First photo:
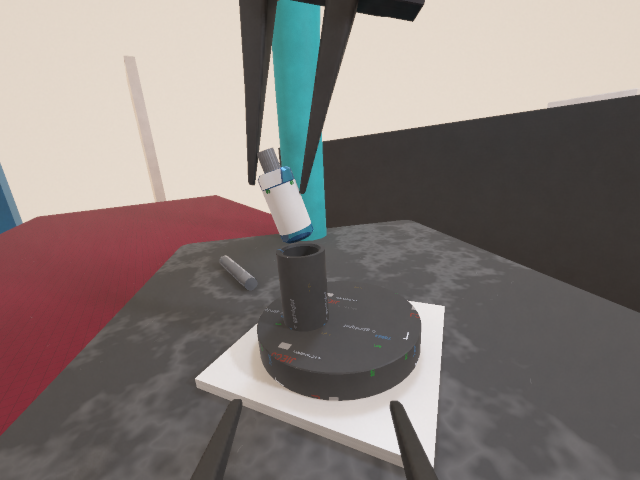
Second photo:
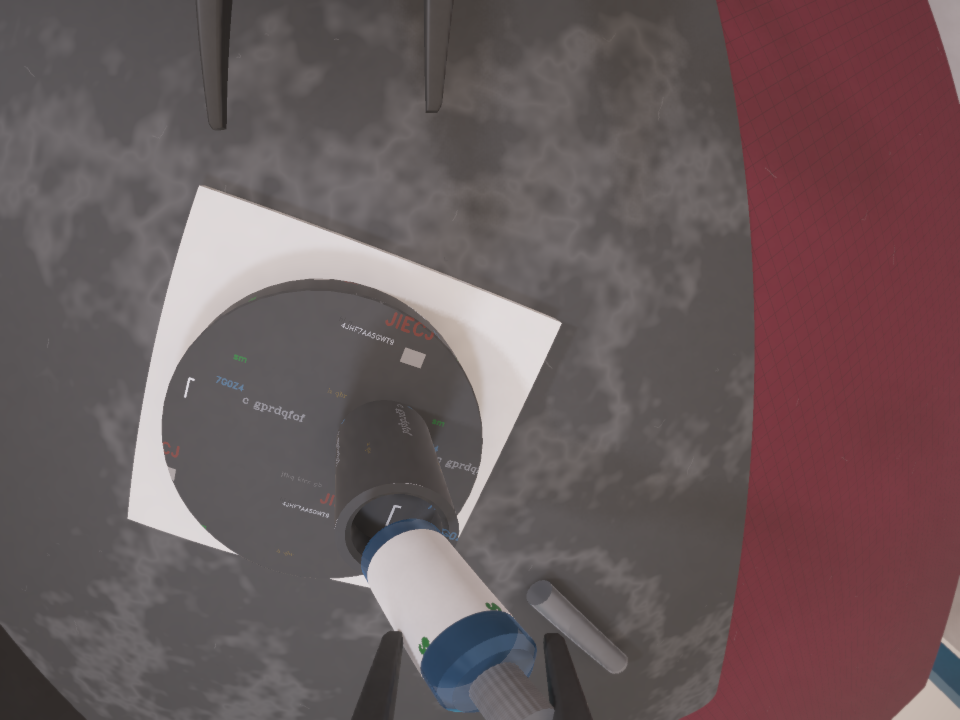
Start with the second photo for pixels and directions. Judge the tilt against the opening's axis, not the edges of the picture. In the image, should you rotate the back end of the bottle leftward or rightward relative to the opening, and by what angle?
Leftward, 16°
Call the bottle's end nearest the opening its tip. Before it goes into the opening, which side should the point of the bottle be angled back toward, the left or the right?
It should be angled back toward the right.
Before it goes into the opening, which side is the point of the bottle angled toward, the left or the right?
It's angled toward the left.
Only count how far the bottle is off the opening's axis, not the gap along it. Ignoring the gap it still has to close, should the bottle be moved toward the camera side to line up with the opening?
No
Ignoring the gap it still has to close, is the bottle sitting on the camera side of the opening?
Yes
